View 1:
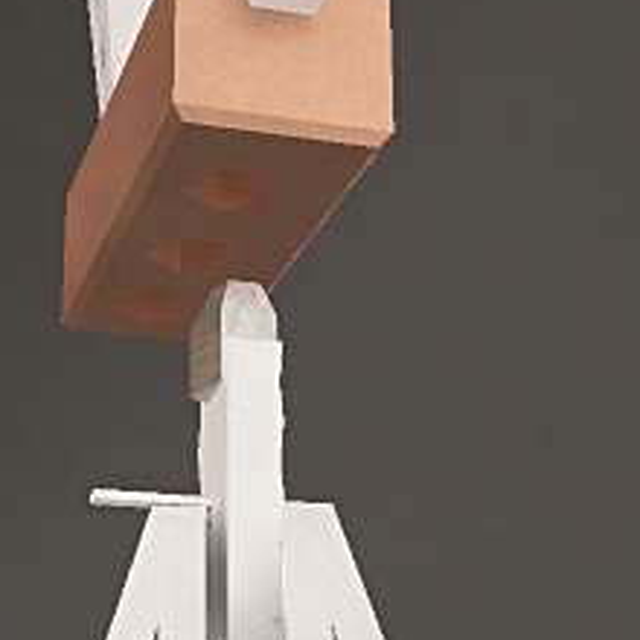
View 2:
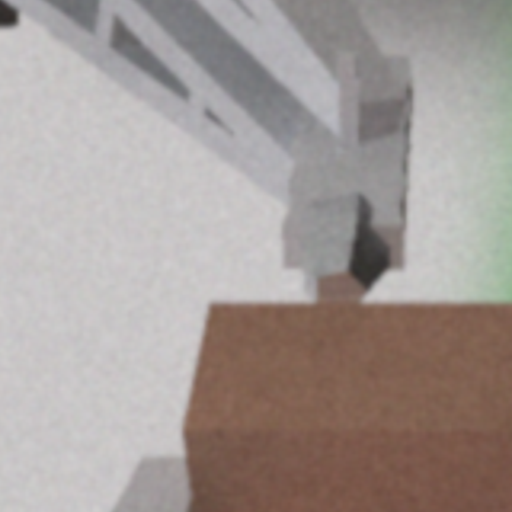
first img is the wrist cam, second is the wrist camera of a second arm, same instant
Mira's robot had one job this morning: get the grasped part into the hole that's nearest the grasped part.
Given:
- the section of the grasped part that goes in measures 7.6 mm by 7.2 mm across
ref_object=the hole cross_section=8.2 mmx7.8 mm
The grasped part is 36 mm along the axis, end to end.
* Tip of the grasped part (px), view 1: [238, 290]
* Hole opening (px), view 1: [231, 190]
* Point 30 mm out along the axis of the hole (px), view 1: [229, 520]
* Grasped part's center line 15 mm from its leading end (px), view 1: [239, 460]
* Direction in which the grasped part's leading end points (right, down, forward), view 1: [0.00, -0.92, 0.38]
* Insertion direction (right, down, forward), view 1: [0.01, -0.93, 0.37]
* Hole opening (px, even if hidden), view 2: [381, 380]
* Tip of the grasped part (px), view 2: [339, 291]
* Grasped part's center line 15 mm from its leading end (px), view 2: [348, 193]
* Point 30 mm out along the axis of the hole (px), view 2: [400, 174]
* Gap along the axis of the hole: 11.2 mm
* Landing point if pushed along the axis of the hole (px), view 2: [328, 376]
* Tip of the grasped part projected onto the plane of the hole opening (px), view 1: [239, 170]
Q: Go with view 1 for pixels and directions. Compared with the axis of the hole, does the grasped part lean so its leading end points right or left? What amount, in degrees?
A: Left, 0.4°
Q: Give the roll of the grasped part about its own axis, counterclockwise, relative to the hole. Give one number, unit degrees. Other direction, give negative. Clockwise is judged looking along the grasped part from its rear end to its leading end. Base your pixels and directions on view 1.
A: 1.4
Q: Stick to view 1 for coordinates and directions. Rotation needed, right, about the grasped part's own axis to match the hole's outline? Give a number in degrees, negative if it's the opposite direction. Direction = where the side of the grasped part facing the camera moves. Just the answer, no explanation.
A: 1.4
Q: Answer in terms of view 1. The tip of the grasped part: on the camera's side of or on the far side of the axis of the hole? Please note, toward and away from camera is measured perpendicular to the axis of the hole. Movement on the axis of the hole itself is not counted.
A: Camera's side
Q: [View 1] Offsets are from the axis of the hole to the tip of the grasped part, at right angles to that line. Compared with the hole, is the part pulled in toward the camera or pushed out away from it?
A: Pulled in
